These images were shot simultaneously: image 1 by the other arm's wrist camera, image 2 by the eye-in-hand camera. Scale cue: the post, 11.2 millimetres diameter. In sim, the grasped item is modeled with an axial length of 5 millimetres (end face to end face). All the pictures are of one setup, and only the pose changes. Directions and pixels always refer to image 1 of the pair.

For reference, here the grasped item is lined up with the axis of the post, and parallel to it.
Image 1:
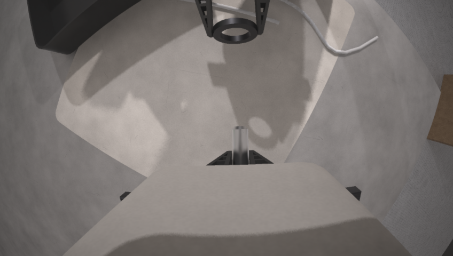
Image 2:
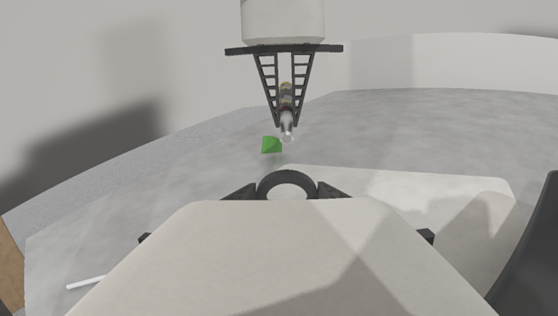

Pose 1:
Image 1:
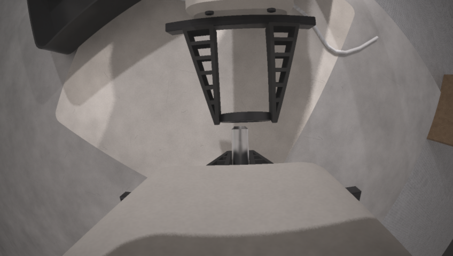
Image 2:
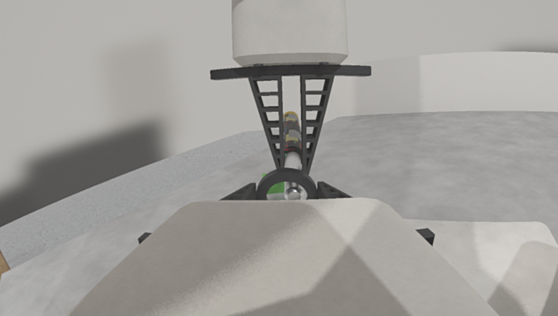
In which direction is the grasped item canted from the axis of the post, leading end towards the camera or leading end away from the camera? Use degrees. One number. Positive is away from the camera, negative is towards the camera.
0
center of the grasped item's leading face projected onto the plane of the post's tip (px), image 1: (245,125)
